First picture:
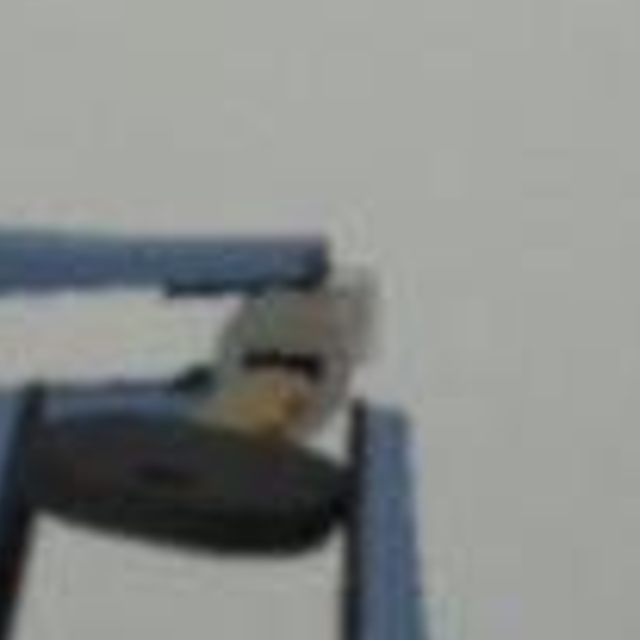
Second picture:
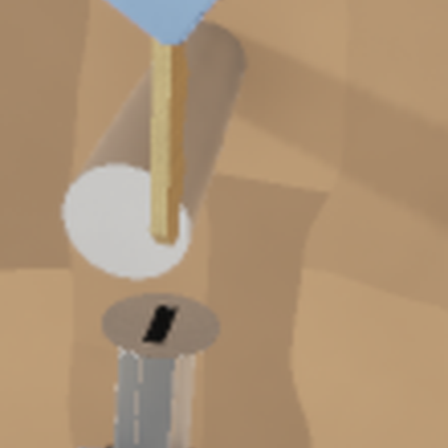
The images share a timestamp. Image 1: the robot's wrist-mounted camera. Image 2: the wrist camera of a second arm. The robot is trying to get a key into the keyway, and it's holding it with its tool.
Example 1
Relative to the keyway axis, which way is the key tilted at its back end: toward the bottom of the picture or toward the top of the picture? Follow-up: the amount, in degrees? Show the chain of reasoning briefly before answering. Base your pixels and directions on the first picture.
Tip at (293, 385)
50 mm back along its center line: (143, 516)
If it were straight, that would be at (220, 542)
The difference has a component of 22.7 px toward the top of the picture
At about 17.35 px/mm, that's 22.7 / 17.35 = 1.3 mm
Its back end leans asin(1.3 / 50) = 1° that way, so its tip points toward the bottom of the picture
Final answer: Up, 1 degree
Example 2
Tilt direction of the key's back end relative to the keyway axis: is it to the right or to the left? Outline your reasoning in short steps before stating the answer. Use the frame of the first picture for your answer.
Tip at (293, 385)
50 mm back along its center line: (143, 516)
If it were straight, that would be at (220, 542)
The difference has a component of 78.4 px to the left
At about 15.08 px/mm, that's 78.4 / 15.08 = 5.2 mm
Its back end leans asin(5.2 / 50) = 6° that way, so its tip points to the right
Final answer: Left
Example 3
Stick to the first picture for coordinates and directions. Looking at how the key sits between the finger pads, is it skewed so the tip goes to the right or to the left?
Right
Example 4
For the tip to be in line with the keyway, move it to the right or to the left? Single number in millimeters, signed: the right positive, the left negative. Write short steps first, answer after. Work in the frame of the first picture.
Tip at (293, 385), keyway at (282, 366)
Gap along the axis ≈ 9.2 mm
Pushed straight in, it lands at (302, 365)
Its miss has a component of 20.4 px to the right
Scale that way ≈ 10.36 px/mm
Offset = 20.4 / 10.36 = 2.0 mm
Final answer: -2.0
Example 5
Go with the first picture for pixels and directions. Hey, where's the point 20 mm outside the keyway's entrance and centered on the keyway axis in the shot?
(258, 412)
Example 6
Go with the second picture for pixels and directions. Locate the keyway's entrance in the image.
(160, 324)
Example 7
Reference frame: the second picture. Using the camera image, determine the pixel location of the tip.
(167, 239)
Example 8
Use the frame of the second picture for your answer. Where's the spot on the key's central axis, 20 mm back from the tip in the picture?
(171, 77)
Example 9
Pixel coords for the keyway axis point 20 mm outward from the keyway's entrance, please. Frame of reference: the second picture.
(172, 156)
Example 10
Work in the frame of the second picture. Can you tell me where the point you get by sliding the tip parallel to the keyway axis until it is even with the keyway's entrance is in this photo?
(162, 315)
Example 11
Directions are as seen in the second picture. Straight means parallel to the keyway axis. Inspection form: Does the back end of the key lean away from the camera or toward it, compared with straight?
The back end leans 6° toward the camera.
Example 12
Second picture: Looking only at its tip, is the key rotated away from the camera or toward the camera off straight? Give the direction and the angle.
Away from the camera, 6°
